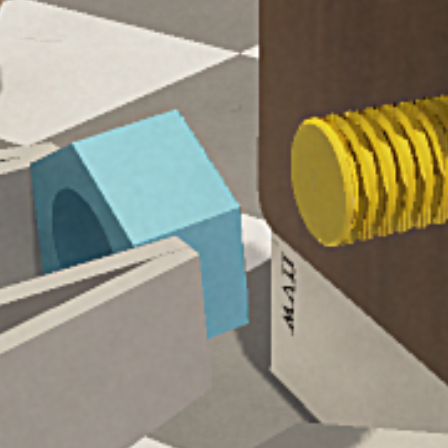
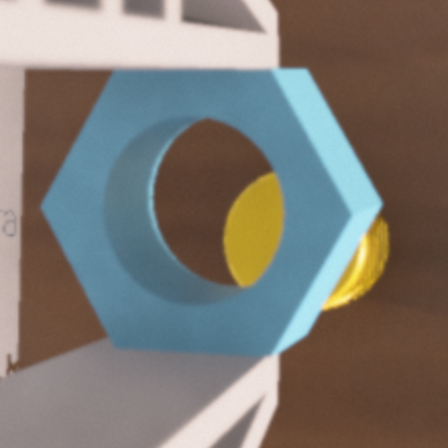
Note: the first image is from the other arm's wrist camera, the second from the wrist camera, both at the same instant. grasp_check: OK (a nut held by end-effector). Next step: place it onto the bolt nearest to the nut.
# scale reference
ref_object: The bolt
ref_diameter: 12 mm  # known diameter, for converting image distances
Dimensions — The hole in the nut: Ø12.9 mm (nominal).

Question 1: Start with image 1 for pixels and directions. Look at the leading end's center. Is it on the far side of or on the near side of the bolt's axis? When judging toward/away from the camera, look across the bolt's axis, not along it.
far side

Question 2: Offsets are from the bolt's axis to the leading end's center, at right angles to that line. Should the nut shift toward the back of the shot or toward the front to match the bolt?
Toward the front

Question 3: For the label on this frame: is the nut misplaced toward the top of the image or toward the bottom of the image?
Bottom

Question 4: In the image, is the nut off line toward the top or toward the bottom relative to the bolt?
Toward the bottom

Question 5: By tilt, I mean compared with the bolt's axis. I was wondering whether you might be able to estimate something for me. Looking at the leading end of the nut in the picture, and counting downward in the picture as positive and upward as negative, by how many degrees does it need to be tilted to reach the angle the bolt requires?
+8°

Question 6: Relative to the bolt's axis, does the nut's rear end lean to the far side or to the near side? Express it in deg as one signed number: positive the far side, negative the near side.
-3

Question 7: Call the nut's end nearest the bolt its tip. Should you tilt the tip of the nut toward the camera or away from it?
toward
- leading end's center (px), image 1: [189, 222]
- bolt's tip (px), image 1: [317, 183]
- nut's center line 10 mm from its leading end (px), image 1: [88, 259]
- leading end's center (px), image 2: [234, 199]
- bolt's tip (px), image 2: [293, 240]
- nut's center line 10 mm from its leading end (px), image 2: [192, 210]
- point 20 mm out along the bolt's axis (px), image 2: [249, 237]
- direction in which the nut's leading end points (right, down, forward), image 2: [0.31, 0.00, 0.95]
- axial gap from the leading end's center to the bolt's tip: 11.1 mm
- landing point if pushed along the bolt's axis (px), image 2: [260, 204]
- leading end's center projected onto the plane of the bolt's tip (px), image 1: [302, 199]
